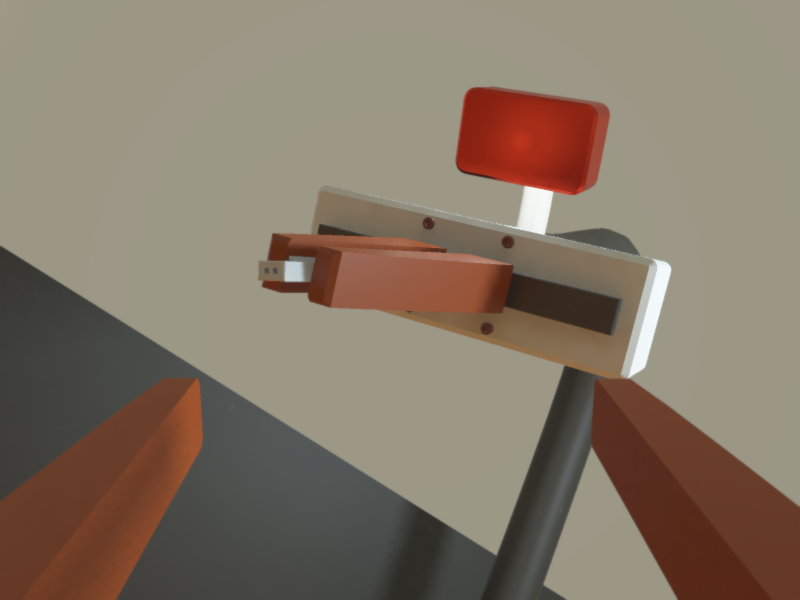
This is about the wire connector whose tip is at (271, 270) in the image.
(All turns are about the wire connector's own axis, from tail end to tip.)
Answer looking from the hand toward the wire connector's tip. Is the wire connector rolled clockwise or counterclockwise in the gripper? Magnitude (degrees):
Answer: Clockwise, 12°
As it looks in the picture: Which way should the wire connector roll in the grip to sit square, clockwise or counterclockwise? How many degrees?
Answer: Clockwise, 12°
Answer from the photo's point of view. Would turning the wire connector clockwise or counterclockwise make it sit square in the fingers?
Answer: Clockwise
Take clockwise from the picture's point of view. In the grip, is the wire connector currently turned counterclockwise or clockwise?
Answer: Counterclockwise
